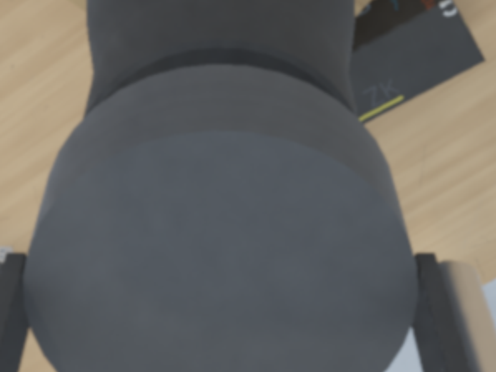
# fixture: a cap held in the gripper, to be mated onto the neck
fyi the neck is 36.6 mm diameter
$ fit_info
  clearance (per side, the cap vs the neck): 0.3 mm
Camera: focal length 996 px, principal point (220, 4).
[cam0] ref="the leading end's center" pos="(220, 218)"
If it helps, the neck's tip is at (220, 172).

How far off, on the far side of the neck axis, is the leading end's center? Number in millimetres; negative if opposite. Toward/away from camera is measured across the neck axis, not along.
0.0
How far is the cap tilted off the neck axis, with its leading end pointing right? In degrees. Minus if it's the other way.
0
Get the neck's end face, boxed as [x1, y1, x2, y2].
[80, 47, 360, 282]
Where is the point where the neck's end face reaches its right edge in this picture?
(360, 172)
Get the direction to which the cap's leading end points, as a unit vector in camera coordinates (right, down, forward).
[0.00, -0.42, 0.91]
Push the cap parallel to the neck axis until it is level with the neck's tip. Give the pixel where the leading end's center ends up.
(220, 172)
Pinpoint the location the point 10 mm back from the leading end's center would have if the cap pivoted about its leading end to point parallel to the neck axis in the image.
(220, 275)
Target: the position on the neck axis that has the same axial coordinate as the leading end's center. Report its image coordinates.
(220, 218)
